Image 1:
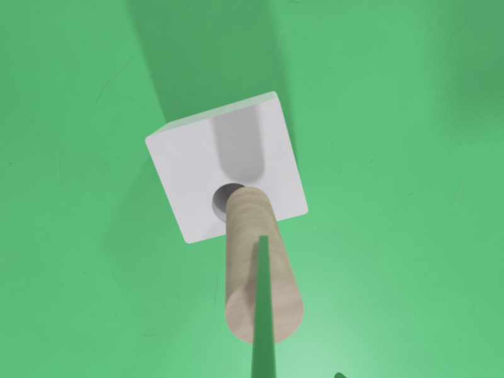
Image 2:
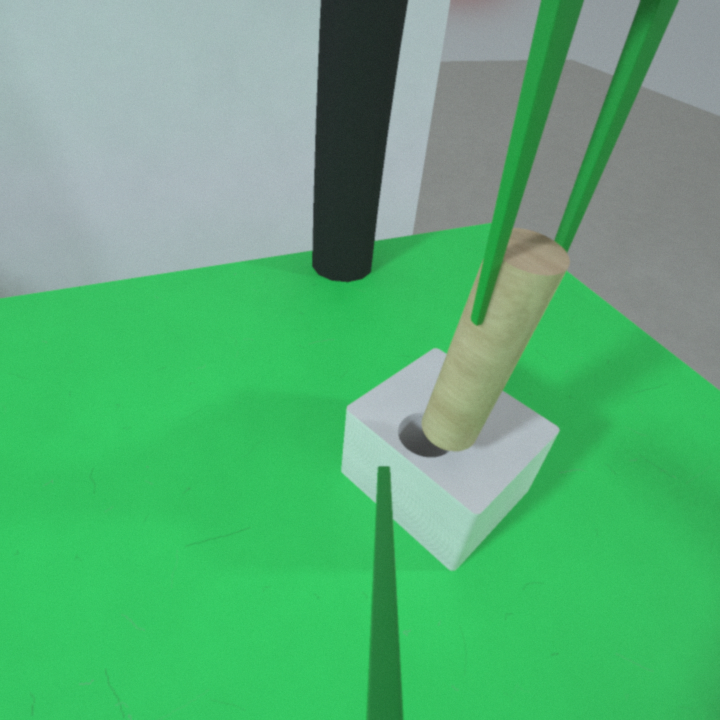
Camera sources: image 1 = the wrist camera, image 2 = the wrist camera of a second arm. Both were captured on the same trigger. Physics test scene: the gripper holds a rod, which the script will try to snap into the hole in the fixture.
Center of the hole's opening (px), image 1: (233, 204)
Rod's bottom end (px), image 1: (248, 207)
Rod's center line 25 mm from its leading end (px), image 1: (250, 222)
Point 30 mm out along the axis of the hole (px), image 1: (230, 222)
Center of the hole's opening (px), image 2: (426, 434)
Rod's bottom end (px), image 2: (449, 427)
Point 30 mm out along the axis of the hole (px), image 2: (436, 396)
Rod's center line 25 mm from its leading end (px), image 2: (463, 396)
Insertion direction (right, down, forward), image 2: [-0.09, 0.74, 0.67]
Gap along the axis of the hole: 15.8 mm
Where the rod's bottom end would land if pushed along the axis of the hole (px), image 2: (443, 446)
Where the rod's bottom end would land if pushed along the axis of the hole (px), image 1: (249, 199)
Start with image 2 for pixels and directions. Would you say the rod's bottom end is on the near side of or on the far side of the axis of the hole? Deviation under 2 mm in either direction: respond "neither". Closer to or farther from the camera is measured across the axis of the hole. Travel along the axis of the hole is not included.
Near side
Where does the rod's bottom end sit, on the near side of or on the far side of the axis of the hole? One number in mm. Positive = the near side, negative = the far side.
4.8
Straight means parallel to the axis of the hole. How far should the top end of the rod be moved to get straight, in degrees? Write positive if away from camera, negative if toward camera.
+2°
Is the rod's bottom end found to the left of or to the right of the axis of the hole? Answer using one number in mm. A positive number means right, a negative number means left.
10.8
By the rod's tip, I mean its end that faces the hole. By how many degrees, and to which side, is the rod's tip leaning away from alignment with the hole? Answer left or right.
5 degrees, left
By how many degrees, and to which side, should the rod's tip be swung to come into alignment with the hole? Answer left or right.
5 degrees, right
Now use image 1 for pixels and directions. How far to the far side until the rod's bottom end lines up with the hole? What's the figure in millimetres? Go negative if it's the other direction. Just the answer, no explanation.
5.6
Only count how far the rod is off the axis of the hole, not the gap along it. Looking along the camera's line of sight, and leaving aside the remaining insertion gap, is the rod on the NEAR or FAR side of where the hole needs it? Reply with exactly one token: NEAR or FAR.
NEAR
